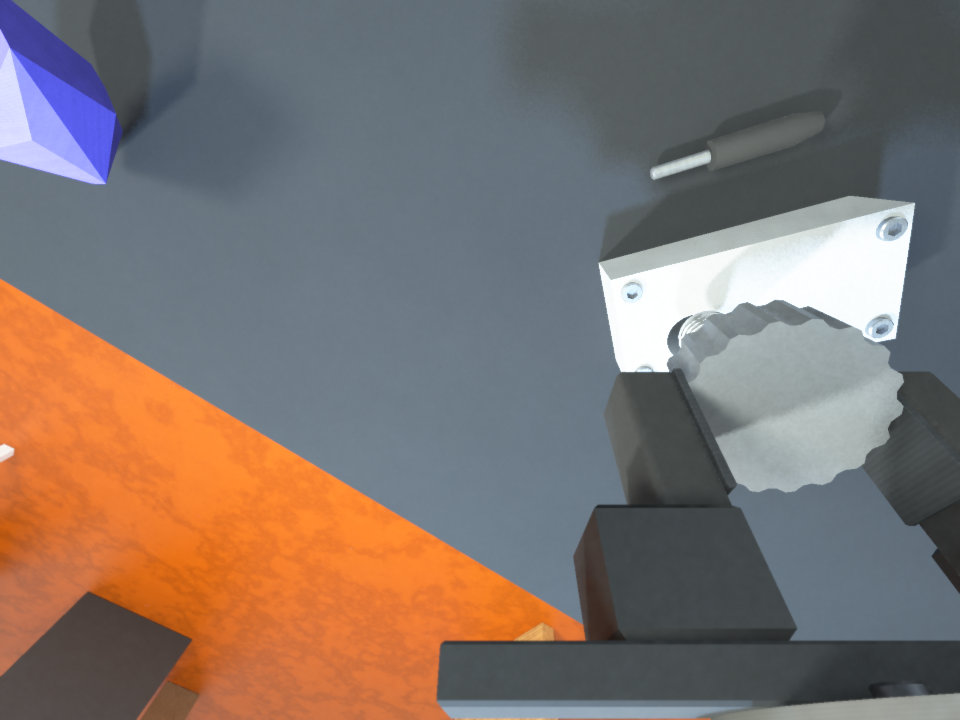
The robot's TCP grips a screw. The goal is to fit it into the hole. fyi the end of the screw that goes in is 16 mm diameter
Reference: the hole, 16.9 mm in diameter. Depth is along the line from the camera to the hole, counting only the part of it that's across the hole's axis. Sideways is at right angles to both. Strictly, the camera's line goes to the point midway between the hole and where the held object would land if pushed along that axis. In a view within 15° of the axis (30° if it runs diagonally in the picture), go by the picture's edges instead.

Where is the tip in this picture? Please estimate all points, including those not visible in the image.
(705, 334)

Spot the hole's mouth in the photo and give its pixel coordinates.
(693, 338)

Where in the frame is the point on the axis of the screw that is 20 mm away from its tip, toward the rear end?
(730, 359)

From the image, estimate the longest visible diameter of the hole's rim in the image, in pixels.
55 px

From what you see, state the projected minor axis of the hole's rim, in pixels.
44 px

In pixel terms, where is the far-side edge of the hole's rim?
(708, 353)

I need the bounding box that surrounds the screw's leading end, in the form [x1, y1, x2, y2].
[679, 311, 732, 356]

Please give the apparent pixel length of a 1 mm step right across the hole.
3.3

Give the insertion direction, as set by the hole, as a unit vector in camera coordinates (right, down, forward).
[0.10, -0.45, 0.89]

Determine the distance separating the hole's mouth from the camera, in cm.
14.9 cm

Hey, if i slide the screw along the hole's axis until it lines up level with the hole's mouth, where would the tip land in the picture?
(692, 321)

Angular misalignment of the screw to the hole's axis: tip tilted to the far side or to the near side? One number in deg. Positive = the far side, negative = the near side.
6

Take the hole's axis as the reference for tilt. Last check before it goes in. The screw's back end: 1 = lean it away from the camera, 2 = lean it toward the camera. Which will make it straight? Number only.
1

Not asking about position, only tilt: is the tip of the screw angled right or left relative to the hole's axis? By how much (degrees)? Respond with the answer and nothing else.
right, 1 degree

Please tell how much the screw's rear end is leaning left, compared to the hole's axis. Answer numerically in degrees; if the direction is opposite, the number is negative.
1

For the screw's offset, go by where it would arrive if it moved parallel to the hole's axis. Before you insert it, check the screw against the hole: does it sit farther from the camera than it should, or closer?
Closer

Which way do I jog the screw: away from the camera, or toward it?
away

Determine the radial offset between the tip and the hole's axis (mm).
6.0 mm
